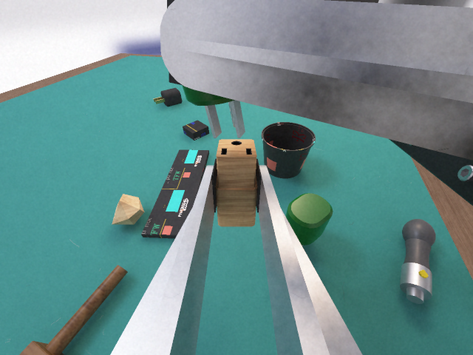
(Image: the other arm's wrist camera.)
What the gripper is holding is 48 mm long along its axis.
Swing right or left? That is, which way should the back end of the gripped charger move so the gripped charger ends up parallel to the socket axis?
Right

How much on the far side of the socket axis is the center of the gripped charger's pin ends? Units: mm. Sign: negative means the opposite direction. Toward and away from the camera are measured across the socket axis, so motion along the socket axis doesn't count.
-3

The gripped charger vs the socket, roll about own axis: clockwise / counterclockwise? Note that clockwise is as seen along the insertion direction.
Clockwise

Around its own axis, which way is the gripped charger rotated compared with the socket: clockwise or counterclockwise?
Clockwise

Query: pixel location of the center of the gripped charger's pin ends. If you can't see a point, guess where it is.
(233, 131)

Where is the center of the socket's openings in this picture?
(236, 147)

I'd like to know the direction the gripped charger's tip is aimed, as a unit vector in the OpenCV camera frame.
[0.19, 0.80, 0.56]

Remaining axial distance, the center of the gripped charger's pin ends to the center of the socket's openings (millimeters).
10 mm

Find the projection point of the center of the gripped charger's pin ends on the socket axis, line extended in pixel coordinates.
(236, 129)

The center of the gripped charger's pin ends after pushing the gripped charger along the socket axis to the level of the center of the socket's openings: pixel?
(233, 149)
